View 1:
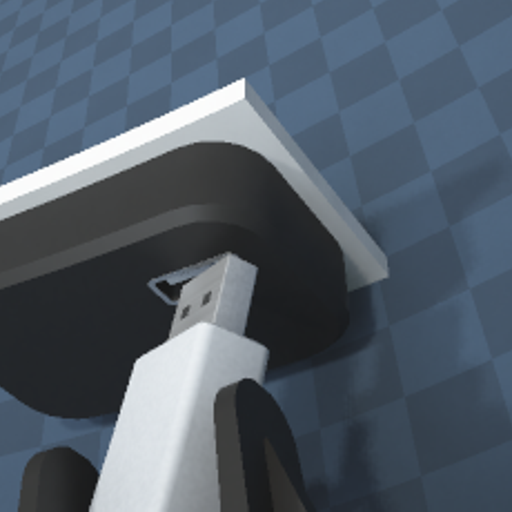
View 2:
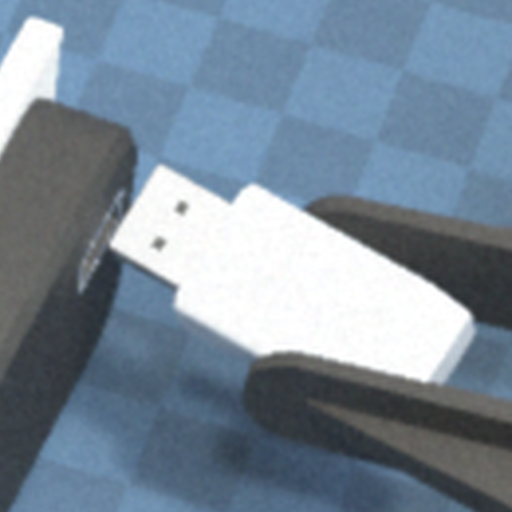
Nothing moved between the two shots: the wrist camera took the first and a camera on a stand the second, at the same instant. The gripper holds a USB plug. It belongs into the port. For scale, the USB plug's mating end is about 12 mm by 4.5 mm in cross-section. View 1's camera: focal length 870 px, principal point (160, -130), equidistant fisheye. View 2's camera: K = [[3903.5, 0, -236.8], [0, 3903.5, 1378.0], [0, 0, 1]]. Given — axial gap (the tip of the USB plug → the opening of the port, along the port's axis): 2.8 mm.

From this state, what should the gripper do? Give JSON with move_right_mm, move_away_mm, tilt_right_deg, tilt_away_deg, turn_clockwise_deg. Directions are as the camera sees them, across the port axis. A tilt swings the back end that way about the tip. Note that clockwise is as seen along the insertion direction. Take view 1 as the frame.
{"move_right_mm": -2.5, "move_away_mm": 4.5, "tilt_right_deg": 9, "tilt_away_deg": -7, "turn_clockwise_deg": 25}
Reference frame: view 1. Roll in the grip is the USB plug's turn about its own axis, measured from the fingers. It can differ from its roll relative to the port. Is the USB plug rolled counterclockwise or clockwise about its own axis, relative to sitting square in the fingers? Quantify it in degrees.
26° counterclockwise
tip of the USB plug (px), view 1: (219, 276)
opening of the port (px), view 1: (200, 280)
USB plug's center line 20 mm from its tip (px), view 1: (186, 410)
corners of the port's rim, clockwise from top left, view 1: (152, 283), (230, 256), (249, 275), (172, 302)
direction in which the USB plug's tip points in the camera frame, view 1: [0.24, -0.51, 0.82]
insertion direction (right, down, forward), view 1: [0.08, -0.42, 0.90]
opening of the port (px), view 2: (100, 241)
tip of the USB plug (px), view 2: (135, 210)
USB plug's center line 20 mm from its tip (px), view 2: (266, 285)
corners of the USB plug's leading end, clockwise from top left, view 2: (159, 164), (164, 176), (113, 257), (107, 245)
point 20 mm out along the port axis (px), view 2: (245, 293)
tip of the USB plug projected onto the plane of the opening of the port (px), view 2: (115, 203)
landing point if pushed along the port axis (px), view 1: (220, 260)
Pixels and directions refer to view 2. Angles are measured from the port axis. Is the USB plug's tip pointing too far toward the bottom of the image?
No
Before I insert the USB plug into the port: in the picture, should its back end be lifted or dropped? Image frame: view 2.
Lifted
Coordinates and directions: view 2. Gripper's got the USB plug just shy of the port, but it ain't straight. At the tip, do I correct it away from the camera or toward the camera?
Toward
